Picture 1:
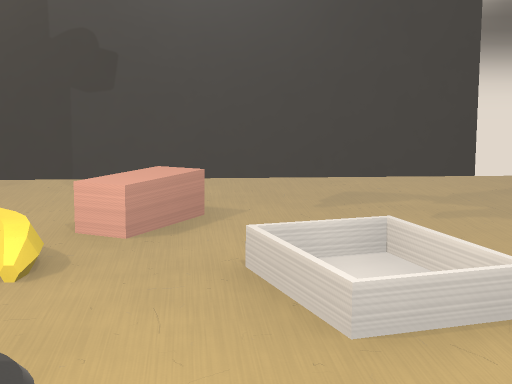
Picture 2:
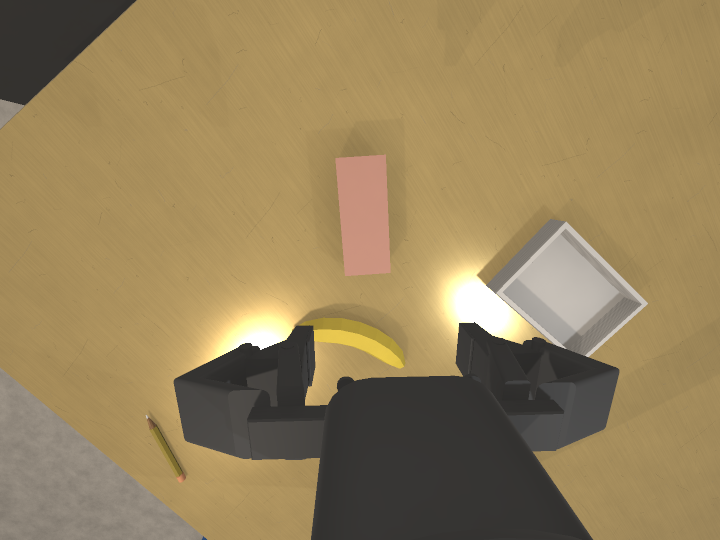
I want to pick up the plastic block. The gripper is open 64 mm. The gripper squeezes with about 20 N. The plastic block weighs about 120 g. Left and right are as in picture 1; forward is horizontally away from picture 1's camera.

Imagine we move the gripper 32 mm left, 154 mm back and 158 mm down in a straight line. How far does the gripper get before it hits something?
All the way
